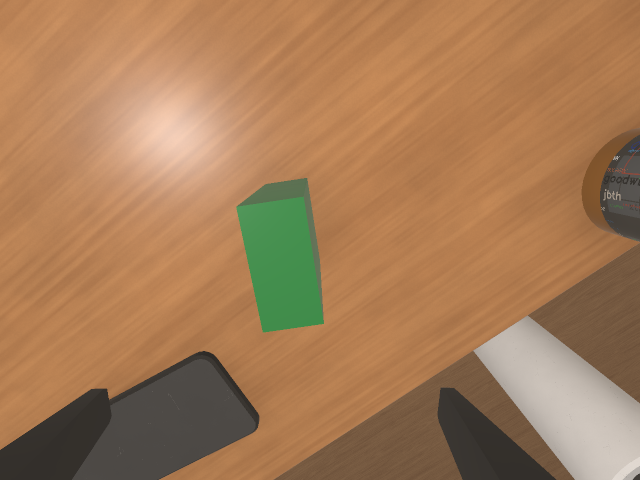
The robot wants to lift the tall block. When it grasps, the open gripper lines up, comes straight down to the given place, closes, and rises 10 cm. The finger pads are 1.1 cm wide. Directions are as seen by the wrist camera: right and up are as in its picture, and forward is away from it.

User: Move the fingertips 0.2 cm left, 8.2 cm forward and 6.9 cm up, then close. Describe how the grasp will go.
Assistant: It's held firmly, and lifts cleanly.

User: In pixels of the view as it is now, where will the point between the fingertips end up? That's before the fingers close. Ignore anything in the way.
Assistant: (292, 195)

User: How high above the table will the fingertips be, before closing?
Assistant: 4.2 cm
